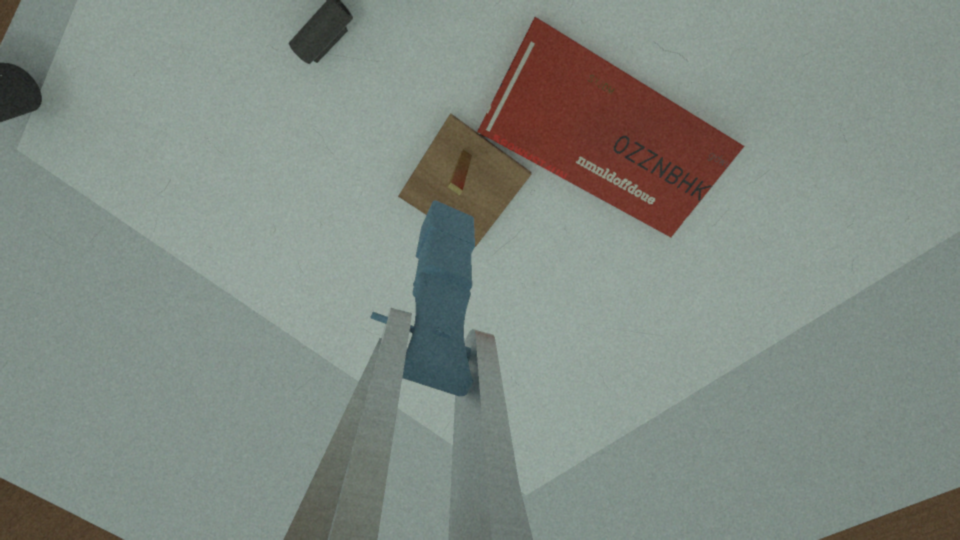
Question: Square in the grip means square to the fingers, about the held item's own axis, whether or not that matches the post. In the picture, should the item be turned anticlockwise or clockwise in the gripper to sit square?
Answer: anticlockwise

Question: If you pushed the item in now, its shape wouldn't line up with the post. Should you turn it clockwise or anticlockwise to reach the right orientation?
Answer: Turn it clockwise.

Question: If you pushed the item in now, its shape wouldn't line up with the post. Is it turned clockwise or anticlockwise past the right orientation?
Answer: It's turned anticlockwise past it.

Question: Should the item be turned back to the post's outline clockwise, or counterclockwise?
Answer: clockwise

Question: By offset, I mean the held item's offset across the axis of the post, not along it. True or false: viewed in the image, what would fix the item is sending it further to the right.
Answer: False

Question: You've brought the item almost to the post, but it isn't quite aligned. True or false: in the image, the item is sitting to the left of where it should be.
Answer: False

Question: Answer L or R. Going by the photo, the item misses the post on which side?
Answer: R

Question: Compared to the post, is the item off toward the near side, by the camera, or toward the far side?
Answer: Toward the far side, 1.7 mm.

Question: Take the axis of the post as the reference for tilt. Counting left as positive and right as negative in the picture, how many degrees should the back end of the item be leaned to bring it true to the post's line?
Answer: 5°

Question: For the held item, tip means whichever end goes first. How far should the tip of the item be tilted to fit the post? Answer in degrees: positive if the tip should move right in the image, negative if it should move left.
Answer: +5°
